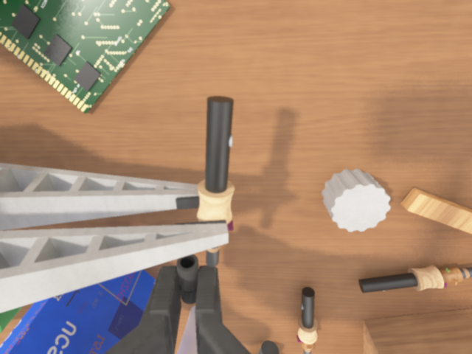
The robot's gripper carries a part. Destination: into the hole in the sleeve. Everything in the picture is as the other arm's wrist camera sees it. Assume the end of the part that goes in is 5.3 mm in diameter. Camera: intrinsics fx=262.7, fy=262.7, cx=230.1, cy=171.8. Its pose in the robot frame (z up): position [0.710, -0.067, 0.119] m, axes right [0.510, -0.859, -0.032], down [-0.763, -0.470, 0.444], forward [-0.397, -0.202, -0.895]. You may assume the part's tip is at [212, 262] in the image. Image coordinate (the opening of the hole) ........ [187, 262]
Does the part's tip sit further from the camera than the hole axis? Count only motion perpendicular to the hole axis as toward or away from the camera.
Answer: no

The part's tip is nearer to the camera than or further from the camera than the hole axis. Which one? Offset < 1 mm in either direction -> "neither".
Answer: nearer

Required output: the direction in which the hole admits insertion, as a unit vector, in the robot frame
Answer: [-0.87, -0.48, -0.12]

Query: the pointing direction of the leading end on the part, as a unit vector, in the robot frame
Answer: [-0.89, -0.45, -0.04]

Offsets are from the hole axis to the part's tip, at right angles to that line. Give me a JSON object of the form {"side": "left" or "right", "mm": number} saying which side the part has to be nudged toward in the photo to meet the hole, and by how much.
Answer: {"side": "left", "mm": 9.9}

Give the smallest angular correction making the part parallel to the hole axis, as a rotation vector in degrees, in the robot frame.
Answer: [2, -4, 2]

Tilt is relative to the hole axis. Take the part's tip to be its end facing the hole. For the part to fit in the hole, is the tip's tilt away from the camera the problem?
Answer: No

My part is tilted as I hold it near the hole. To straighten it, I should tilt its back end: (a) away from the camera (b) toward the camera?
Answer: b

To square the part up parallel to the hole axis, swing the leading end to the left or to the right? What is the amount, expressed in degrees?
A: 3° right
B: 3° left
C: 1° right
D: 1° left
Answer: A

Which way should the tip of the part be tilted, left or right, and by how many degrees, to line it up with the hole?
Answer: Right, 3 degrees
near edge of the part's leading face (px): [212, 267]
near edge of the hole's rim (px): [187, 268]
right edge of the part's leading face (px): [218, 261]
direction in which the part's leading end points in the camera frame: [-0.07, 0.87, 0.48]
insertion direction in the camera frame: [-0.02, 0.83, 0.55]

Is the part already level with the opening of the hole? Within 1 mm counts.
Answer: yes
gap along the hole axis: 0.4 mm
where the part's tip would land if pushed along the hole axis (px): [212, 262]
